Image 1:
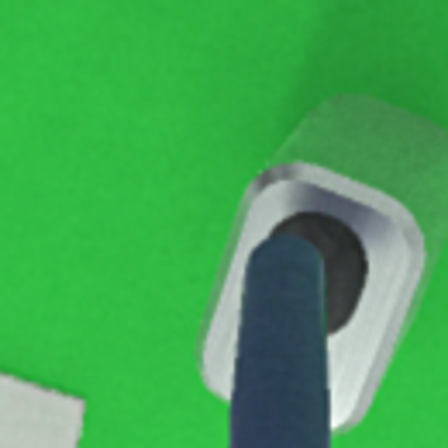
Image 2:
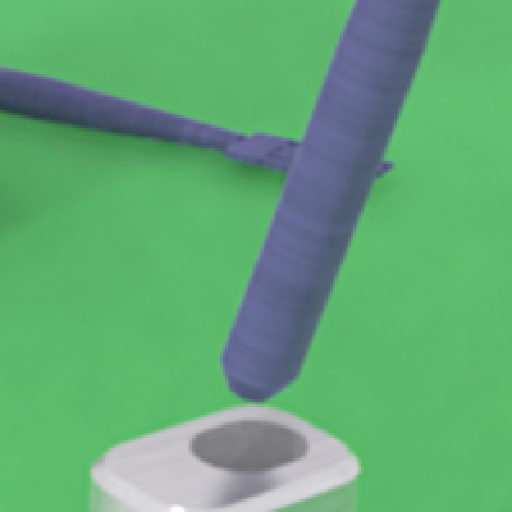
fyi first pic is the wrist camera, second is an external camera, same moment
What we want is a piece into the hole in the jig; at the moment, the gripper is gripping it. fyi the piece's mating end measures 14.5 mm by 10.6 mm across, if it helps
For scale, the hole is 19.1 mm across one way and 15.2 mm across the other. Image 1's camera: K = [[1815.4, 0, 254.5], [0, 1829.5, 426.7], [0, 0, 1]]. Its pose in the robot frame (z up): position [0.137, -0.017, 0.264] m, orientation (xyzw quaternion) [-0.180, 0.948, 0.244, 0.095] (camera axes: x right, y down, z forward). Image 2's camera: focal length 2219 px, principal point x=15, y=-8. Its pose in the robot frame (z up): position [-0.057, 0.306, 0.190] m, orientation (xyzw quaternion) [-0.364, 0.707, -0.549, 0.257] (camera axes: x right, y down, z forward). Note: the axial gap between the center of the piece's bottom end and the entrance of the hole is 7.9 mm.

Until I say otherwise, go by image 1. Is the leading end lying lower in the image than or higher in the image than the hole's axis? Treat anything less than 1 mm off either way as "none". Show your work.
Leading end at x=284, y=279, hole at x=310, y=276
Gap along the axis ≈ 7.9 mm
Pushed straight in, it lands at x=298, y=258
Its miss has a component of 16.4 px toward the top of the picture
Scale that way ≈ 6.81 px/mm
Offset = 16.4 / 6.81 = 2.4 mm
=> higher
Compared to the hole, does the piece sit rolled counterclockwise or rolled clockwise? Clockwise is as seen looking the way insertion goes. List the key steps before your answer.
Across its leading end, its midline runs from x=260, y=278 to x=308, y=280
Matched to the hole, that would run from x=261, y=271 to x=306, y=286
So it's rolled about 17° counterclockwise
=> counterclockwise
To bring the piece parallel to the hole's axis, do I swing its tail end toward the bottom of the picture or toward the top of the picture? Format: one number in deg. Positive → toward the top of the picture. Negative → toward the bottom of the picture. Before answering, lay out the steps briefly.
Leading end at x=284, y=279
50 mm back along its center line: x=280, y=408
If it were straight, that would be at x=169, y=442
The difference has a component of 41.2 px toward the top of the picture
At about 8.24 px/mm, that's 41.2 / 8.24 = 5.0 mm
Its tail end leans asin(5.0 / 50) = 6° that way, so its leading end points toward the bottom of the picture
=> -6
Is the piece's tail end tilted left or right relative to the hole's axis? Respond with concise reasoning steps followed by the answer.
Leading end at x=284, y=279
50 mm back along its center line: x=280, y=408
If it were straight, that would be at x=169, y=442
The difference has a component of 107.1 px right
At about 8.83 px/mm, that's 107.1 / 8.83 = 12.1 mm
Its tail end leans asin(12.1 / 50) = 14° that way, so its leading end points left
=> right
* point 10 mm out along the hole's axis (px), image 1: x=292, y=303
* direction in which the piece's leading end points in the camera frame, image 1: [0.02, -0.35, 0.94]
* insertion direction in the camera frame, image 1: [0.27, -0.43, 0.86]
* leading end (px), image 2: x=250, y=389
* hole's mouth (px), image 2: x=249, y=445
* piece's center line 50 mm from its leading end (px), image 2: x=362, y=95
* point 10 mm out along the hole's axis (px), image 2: x=253, y=385
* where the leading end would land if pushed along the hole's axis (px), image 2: x=247, y=436
